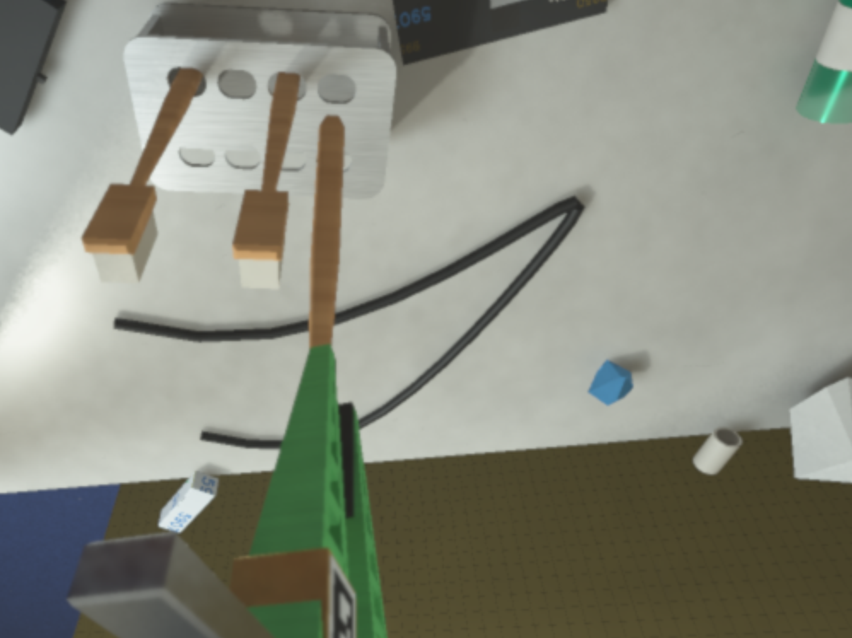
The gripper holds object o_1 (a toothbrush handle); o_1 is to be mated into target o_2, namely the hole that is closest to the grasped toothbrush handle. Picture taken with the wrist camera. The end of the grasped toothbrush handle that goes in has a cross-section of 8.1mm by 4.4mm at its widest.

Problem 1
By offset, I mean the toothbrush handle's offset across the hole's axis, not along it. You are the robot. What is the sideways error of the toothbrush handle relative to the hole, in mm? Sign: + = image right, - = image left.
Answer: -1.0 mm

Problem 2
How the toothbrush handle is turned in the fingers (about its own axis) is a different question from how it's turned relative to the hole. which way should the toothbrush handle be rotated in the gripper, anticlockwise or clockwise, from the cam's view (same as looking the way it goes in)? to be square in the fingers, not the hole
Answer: anticlockwise

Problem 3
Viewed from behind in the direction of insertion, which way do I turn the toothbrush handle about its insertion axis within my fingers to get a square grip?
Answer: Anticlockwise

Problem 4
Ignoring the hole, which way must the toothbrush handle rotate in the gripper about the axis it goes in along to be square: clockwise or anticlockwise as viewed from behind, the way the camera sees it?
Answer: anticlockwise

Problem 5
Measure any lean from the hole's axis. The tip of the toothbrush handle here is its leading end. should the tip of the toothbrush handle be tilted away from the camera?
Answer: yes

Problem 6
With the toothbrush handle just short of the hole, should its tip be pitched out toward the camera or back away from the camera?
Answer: Back away from the camera
